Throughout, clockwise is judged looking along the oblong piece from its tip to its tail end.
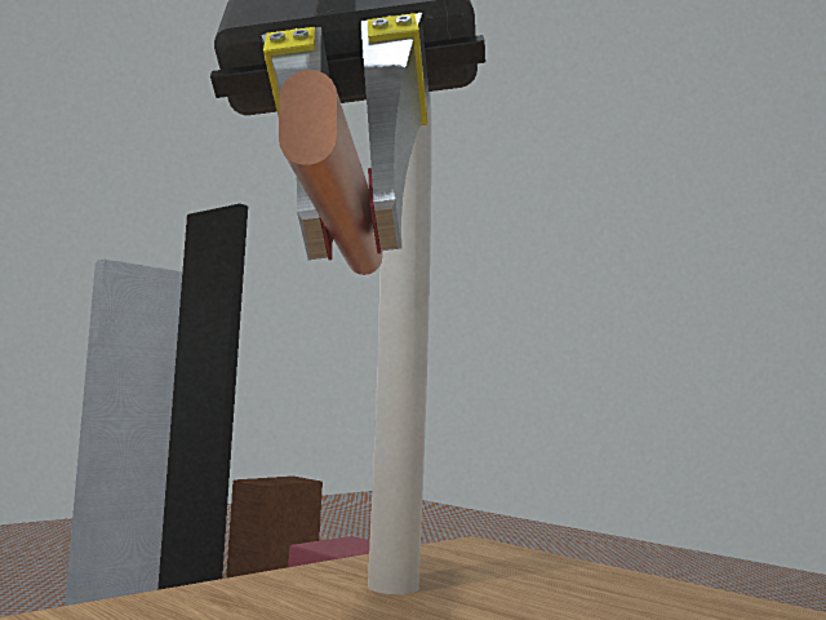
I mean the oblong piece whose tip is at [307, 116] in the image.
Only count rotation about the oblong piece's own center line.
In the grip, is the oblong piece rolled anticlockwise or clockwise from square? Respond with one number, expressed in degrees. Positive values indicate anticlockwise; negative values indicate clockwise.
-6
